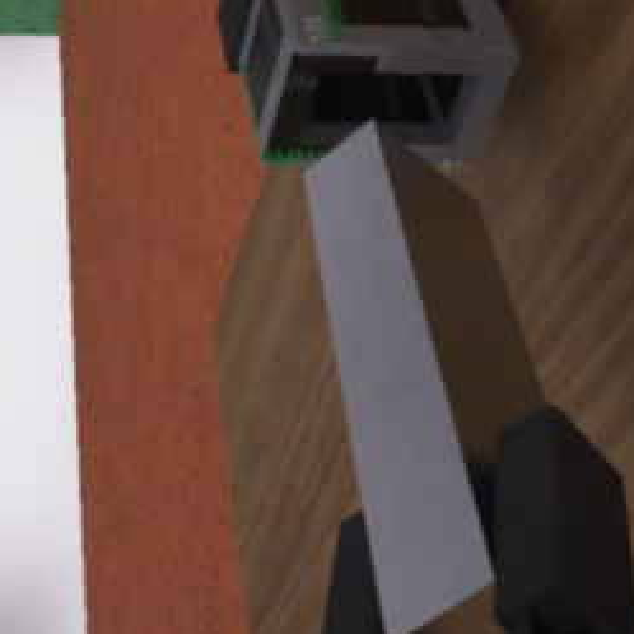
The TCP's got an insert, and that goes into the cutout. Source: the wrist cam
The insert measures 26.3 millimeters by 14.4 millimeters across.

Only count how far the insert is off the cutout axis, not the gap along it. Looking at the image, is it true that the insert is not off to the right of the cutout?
Yes
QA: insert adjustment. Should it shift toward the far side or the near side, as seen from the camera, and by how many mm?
Far side, 5.3 mm
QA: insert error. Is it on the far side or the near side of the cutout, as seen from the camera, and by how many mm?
Near side, 5.3 mm
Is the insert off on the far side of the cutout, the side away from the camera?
No
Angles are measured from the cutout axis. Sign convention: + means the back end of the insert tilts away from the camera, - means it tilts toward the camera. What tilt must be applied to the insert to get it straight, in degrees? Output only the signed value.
+7
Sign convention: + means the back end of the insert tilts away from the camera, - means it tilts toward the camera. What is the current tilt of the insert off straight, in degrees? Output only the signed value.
-7
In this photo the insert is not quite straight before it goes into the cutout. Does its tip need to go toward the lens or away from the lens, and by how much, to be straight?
Toward the lens, 7°
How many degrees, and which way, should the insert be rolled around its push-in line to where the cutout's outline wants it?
36° counterclockwise.
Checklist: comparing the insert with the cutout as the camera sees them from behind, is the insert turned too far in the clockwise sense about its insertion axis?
Yes
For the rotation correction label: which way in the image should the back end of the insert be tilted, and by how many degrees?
Right, 2°
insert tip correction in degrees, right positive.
-2
